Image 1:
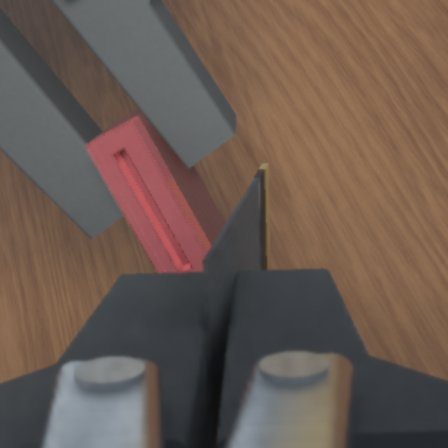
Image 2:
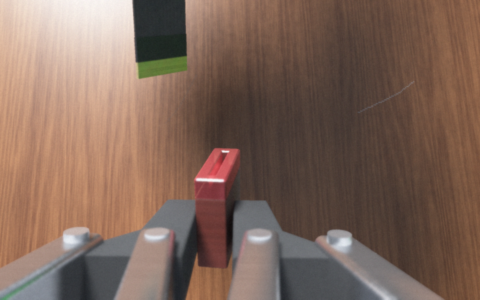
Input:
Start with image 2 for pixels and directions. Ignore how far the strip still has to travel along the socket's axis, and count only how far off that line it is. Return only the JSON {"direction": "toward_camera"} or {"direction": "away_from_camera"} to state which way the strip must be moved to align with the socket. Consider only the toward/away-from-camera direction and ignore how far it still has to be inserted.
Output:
{"direction": "toward_camera"}
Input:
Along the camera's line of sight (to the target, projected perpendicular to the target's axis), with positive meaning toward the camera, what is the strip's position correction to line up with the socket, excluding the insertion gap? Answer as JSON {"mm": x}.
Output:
{"mm": 10.2}
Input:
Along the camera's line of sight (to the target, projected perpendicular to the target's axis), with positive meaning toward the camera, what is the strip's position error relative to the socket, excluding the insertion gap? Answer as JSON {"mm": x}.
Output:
{"mm": -10.2}
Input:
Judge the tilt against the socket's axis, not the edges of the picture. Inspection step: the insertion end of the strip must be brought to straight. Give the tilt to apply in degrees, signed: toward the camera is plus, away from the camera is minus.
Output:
3°
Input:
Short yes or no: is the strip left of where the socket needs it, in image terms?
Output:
Yes
